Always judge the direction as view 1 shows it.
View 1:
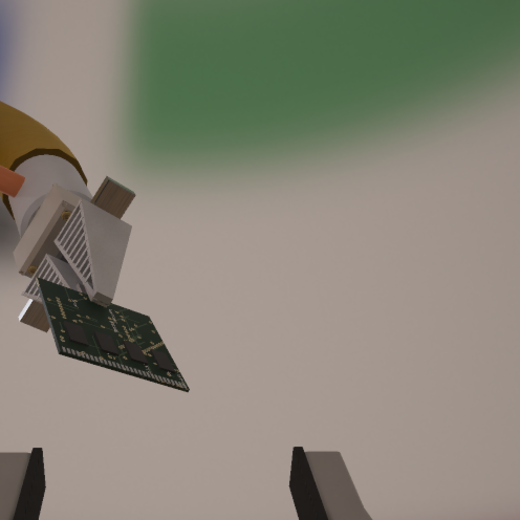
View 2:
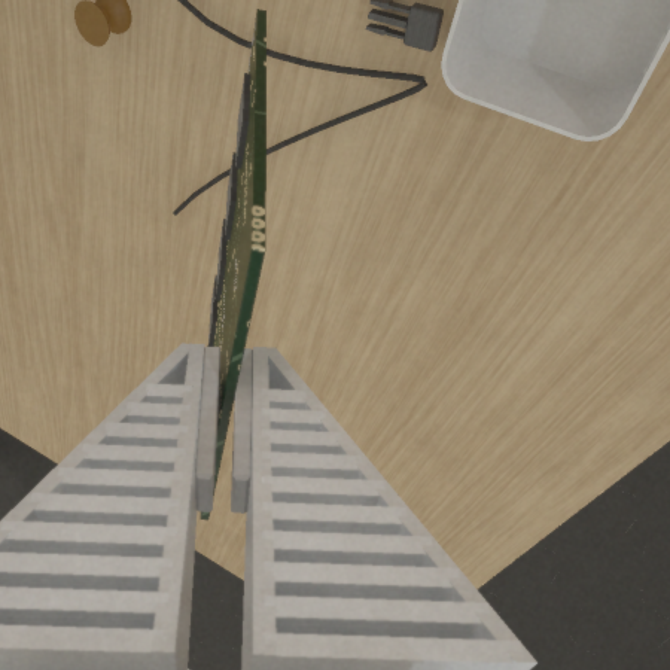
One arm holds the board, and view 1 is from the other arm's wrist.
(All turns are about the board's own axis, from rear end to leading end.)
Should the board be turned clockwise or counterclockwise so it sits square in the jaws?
clockwise
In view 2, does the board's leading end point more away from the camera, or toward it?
away
